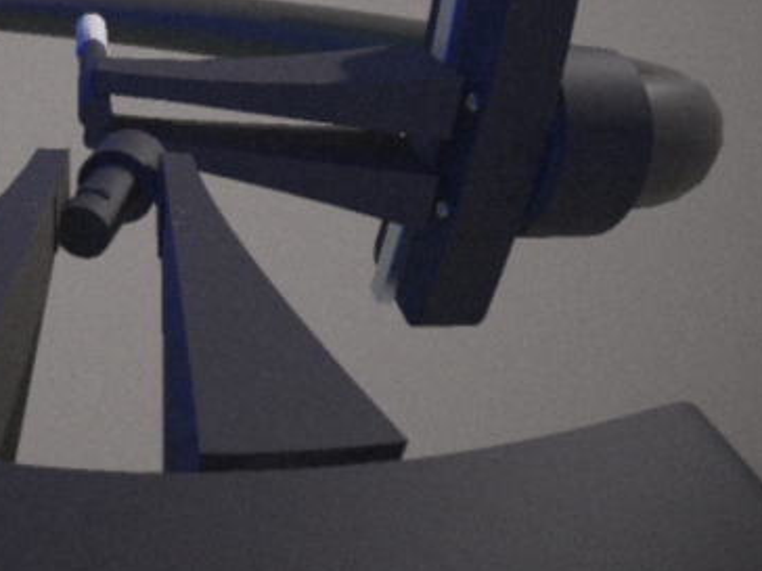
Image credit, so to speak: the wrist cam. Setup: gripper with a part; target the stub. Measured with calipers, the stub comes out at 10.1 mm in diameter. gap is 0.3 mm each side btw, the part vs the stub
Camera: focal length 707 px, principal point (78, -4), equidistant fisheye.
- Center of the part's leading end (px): (132, 165)
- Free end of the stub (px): (95, 114)
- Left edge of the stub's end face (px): (77, 116)
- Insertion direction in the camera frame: [0.00, -0.19, 0.98]
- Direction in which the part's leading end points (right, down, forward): [0.35, -0.16, 0.93]
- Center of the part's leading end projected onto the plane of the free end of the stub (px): (125, 123)

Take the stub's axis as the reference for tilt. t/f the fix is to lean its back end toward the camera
false

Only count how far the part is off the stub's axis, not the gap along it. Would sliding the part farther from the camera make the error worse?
Yes

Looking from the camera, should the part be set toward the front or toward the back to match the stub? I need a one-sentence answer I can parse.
It should be set toward the front.

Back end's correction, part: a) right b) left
a

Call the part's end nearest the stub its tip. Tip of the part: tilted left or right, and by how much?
Right by 20°
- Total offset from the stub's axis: 9.2 mm
